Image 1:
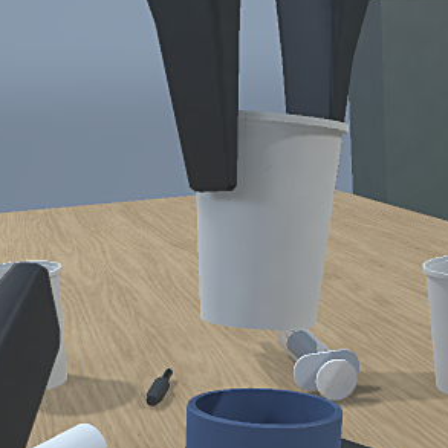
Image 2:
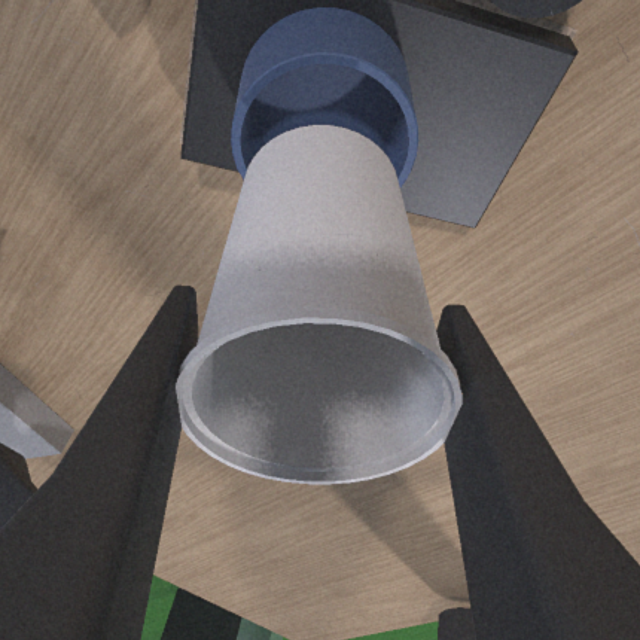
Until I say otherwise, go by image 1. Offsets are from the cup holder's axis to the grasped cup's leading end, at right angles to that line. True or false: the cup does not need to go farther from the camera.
True
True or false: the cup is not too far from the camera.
False
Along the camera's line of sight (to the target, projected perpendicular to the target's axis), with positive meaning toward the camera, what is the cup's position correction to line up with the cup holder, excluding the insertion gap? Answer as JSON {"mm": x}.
{"mm": 1.4}
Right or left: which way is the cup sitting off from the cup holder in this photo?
left
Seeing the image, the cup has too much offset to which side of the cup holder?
The left
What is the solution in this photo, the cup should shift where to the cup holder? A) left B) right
B
